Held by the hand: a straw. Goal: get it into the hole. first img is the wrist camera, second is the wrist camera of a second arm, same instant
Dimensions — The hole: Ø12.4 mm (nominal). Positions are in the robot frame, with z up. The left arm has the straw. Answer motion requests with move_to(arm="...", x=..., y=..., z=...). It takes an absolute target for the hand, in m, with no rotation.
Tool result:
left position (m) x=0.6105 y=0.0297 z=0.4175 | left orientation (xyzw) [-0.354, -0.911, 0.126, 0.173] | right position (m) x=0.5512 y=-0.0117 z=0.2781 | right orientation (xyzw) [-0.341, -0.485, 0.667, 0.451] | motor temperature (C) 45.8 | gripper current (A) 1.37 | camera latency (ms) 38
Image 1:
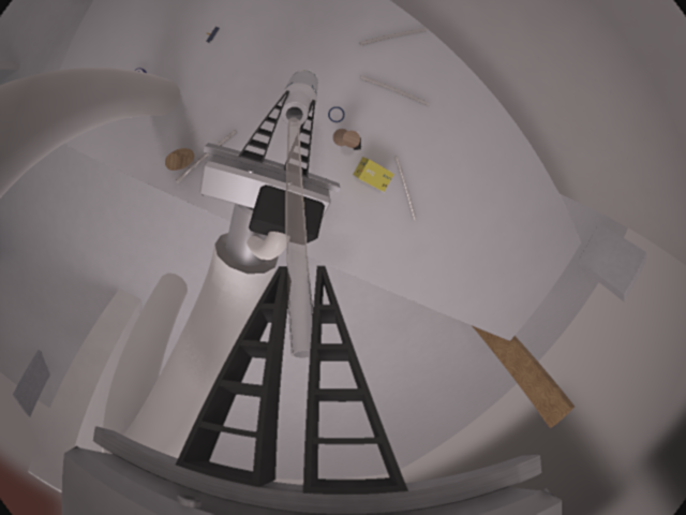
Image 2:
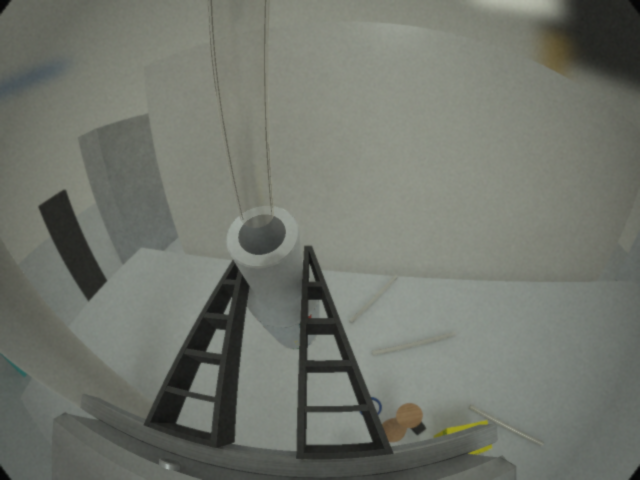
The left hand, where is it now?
x=0.6105 y=0.0297 z=0.4175
